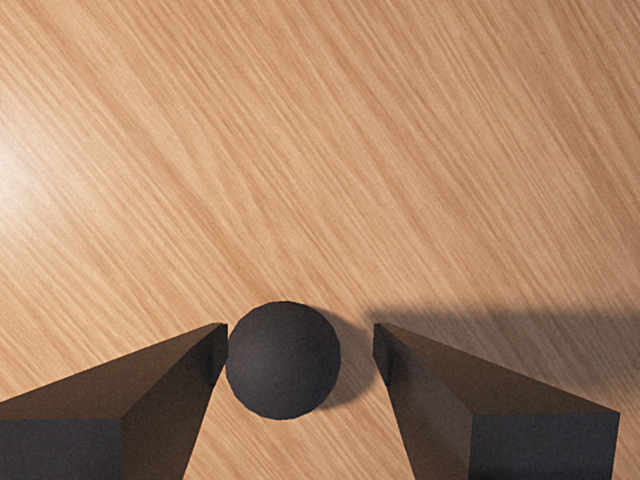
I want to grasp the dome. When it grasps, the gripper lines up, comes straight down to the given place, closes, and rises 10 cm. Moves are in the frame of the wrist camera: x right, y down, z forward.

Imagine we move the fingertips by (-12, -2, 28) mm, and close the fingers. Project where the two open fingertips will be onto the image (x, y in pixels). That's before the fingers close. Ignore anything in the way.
(217, 320) and (340, 320)

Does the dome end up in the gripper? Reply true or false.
false

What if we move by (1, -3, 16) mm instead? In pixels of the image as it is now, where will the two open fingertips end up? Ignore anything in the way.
(240, 322) and (371, 322)

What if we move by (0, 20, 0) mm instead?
(228, 389) and (372, 387)

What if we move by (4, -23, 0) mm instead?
(237, 283) and (382, 284)

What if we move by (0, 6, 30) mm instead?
(243, 335) and (364, 335)
